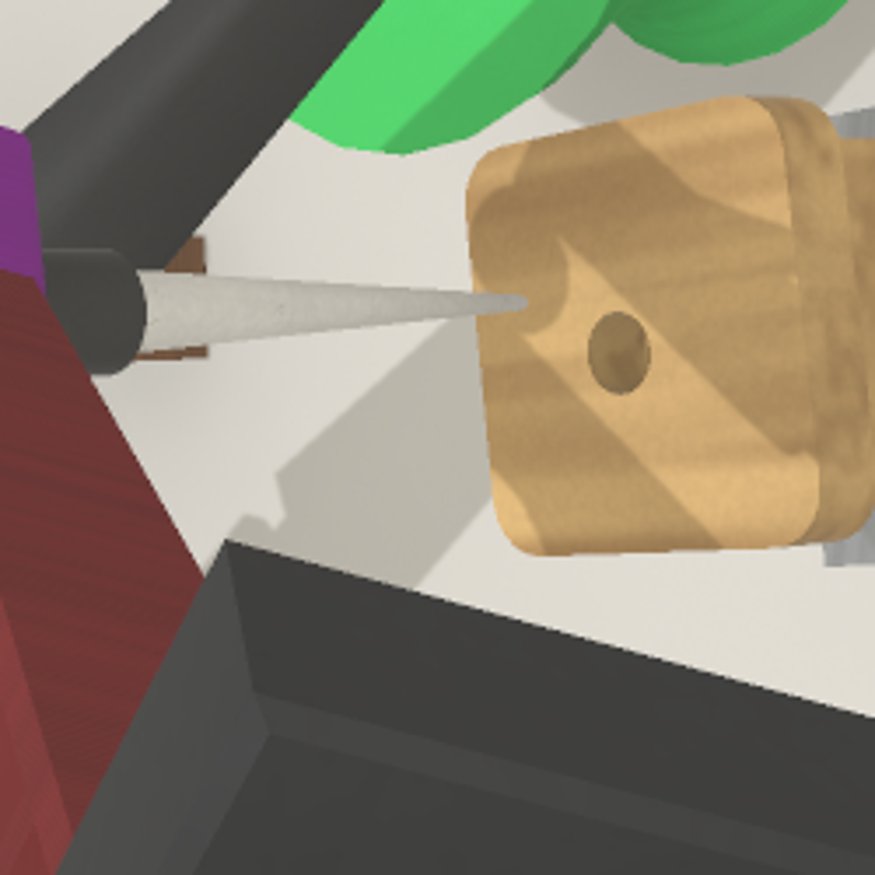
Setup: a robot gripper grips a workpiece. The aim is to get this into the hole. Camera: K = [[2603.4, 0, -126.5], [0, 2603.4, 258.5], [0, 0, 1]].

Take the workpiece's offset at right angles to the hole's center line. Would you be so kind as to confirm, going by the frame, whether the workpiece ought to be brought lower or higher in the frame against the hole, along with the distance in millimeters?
Lower, 4 mm

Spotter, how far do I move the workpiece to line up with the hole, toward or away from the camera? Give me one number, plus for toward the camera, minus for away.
+8 mm

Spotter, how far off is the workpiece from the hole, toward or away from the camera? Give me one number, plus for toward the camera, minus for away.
-8 mm

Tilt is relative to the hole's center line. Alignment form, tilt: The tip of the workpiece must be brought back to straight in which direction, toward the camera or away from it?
The tip must be brought back 6° toward the camera.

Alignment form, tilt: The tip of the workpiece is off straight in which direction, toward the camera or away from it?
The tip is off straight by 6° away from the camera.

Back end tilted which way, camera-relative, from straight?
Toward the camera.
